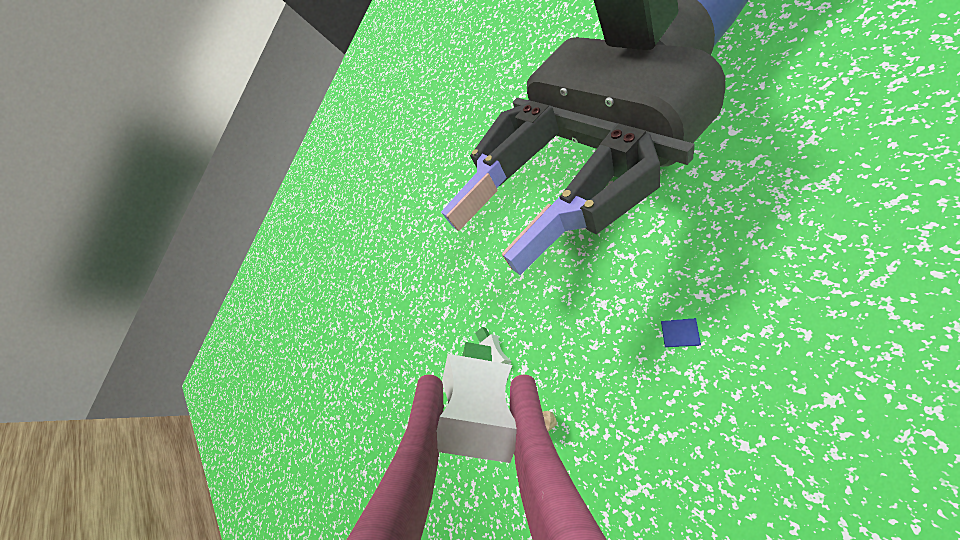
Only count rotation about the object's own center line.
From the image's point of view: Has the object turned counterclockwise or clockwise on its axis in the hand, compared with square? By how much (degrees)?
12° clockwise
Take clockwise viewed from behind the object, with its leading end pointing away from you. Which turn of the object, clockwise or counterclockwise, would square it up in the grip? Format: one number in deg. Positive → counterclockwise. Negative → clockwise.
12
